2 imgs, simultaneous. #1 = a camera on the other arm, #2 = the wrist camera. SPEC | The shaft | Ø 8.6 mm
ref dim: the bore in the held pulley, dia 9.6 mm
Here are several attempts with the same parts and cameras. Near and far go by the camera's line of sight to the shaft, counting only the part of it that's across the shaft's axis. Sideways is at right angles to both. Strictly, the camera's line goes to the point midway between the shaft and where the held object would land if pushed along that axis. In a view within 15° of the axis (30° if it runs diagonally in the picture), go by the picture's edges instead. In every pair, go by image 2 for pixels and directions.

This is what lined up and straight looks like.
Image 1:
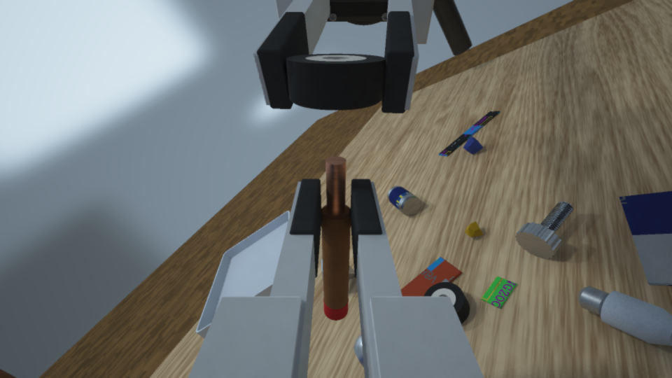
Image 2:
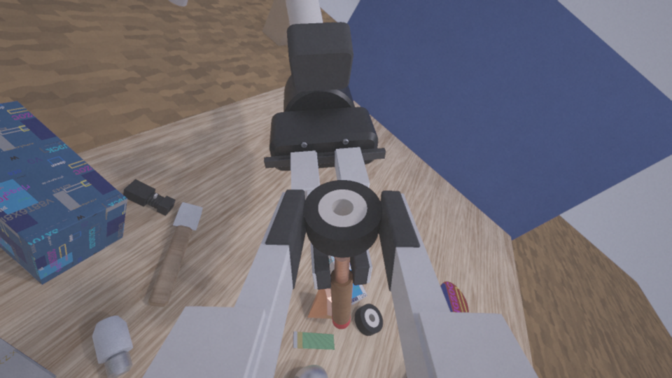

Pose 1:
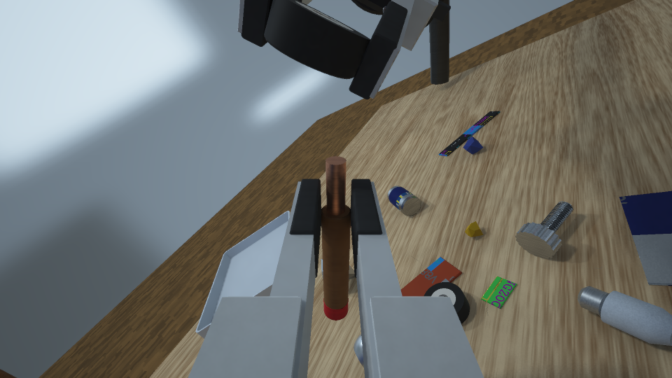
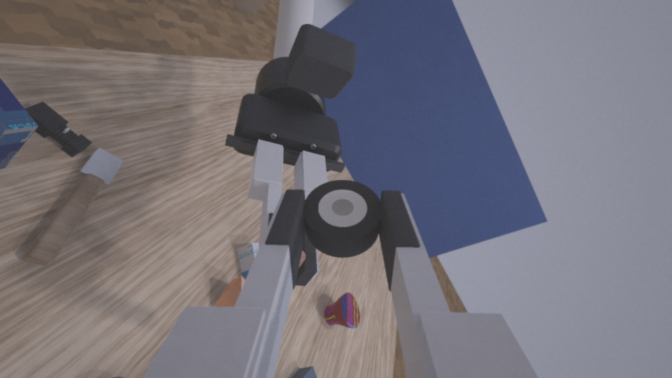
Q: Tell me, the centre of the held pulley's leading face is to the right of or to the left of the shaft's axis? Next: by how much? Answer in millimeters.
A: 10 mm right
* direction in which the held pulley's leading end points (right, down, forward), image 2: [0.01, 0.70, 0.72]
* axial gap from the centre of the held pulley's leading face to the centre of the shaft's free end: 39 mm

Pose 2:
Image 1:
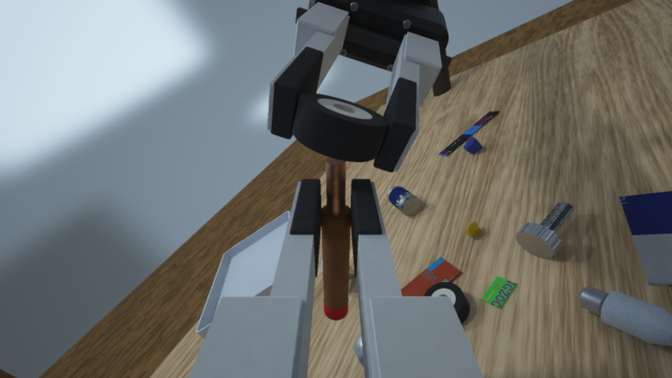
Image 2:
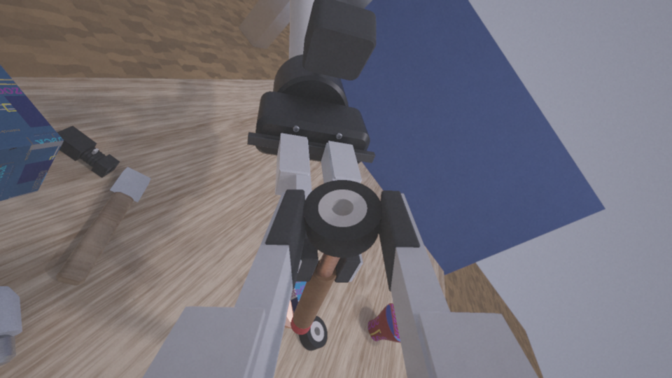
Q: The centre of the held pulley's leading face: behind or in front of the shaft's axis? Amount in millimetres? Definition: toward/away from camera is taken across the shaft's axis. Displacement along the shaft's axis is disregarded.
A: 3 mm behind
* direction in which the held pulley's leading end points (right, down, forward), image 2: [0.01, 0.70, 0.72]
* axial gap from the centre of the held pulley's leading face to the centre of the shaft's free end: 9 mm

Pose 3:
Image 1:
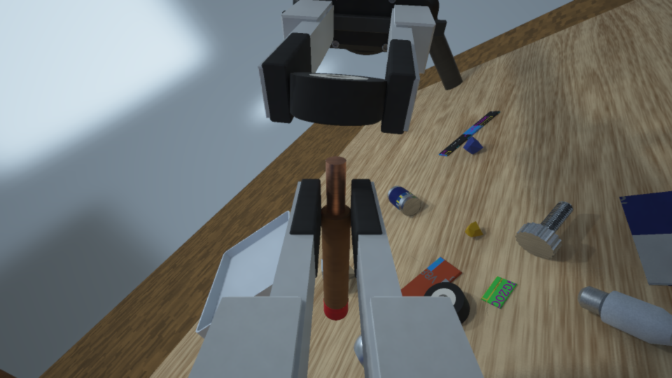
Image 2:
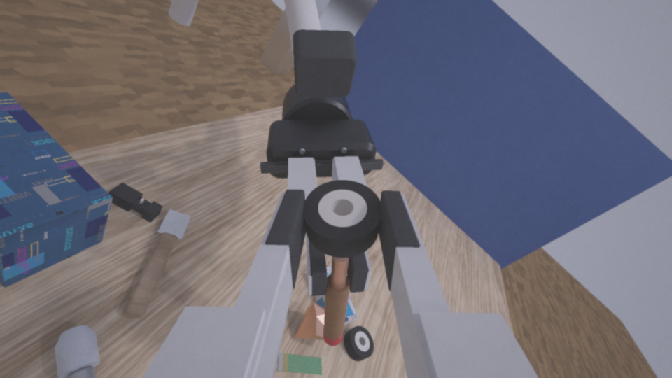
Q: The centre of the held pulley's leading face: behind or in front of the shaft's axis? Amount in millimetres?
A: 2 mm behind
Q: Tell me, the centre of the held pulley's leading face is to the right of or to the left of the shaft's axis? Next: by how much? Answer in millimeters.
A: 1 mm left
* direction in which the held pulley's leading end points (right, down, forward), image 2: [0.01, 0.70, 0.72]
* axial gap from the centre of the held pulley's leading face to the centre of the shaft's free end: 19 mm
